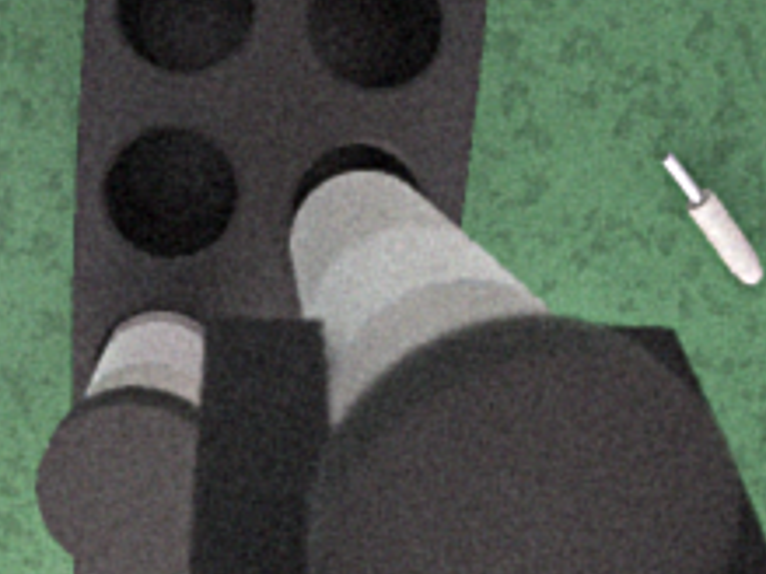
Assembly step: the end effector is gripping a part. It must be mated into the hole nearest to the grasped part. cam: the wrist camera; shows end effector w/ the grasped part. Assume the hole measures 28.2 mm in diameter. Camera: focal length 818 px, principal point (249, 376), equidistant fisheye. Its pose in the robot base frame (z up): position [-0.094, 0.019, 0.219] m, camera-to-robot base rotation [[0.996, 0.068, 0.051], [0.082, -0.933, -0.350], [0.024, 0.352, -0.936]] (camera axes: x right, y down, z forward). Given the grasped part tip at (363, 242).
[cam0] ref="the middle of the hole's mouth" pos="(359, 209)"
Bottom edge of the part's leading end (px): (360, 304)
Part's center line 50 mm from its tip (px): (411, 327)
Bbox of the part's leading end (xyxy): [298, 177, 426, 304]
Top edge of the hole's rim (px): (361, 144)
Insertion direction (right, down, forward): [-0.02, -0.35, 0.94]
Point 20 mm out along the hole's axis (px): (375, 226)
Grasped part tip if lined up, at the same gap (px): (378, 229)
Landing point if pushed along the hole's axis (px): (345, 220)
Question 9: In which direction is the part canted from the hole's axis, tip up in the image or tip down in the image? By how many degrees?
Up, 1.3°
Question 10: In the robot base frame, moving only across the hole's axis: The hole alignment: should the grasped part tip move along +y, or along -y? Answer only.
+y
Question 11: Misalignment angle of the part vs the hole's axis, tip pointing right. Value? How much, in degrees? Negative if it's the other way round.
+1.7
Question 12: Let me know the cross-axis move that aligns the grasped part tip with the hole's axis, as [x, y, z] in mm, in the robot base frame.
[2.6, 2.6, 0.0]
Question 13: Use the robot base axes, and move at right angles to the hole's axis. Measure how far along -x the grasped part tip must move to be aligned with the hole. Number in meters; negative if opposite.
-0.0026
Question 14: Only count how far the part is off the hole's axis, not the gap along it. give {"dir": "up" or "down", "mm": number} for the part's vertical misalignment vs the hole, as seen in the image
{"dir": "down", "mm": 2.4}
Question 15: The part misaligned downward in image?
Yes
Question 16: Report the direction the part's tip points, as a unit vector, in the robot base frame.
[0.03, 0.02, -1.00]
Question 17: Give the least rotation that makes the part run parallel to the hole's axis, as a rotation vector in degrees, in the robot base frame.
[-1, 2, 0]
